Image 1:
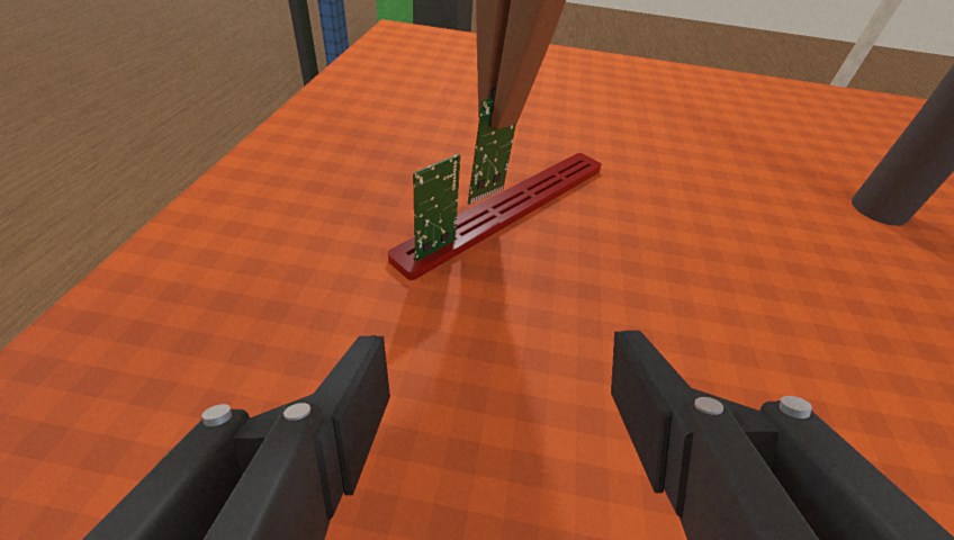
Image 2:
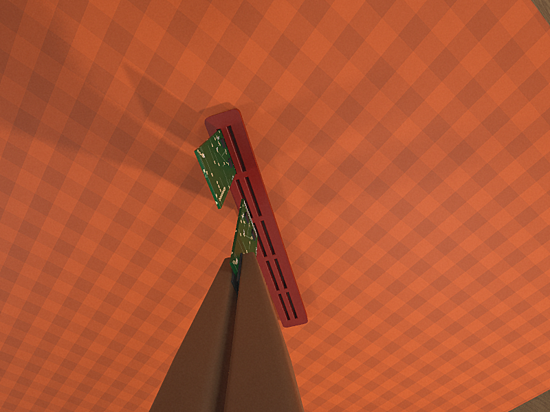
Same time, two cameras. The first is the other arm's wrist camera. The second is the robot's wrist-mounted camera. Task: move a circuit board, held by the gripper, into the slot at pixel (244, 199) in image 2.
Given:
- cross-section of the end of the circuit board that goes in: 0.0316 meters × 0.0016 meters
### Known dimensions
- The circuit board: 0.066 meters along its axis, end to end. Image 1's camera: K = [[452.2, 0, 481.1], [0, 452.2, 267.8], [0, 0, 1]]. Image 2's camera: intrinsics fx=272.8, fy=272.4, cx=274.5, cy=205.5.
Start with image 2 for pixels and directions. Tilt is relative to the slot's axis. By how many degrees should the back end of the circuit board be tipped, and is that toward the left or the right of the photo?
2°, toward the left.
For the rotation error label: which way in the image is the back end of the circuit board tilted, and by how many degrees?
Right, 2°
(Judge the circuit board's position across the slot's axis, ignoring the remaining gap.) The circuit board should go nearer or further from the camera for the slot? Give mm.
Nearer, 5.1 mm.
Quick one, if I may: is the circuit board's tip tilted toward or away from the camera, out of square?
Toward
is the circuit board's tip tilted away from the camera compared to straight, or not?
no
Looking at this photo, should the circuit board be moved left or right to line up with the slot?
It should be moved left.
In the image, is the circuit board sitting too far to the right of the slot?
Yes
